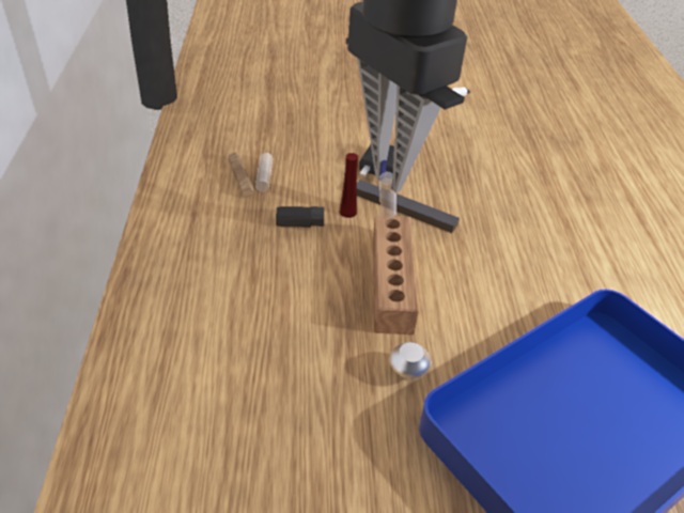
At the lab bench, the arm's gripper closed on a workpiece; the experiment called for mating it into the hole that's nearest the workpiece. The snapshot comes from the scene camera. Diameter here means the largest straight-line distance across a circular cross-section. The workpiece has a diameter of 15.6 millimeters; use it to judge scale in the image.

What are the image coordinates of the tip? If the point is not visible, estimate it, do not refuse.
(388, 213)

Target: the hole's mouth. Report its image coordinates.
(392, 223)

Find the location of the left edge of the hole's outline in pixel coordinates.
(384, 222)

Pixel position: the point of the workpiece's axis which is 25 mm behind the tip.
(387, 198)

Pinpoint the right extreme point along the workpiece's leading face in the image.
(395, 213)

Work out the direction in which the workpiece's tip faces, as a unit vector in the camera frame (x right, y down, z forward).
[0.08, 0.51, 0.86]

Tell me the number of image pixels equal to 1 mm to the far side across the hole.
0.6

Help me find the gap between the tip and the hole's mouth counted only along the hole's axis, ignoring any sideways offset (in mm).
13.2

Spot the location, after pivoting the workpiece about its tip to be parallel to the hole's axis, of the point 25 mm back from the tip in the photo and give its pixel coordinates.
(390, 193)

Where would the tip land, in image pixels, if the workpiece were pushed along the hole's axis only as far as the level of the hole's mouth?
(387, 222)

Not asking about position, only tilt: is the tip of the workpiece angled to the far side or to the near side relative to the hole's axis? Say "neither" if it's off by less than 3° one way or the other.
Far side

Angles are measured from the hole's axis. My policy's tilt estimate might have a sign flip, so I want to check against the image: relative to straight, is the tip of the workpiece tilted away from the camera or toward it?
The tip is tilted away from the camera.

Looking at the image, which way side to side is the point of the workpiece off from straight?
Right

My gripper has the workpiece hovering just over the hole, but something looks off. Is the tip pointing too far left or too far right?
Too far right.

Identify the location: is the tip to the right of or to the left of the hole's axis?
Left
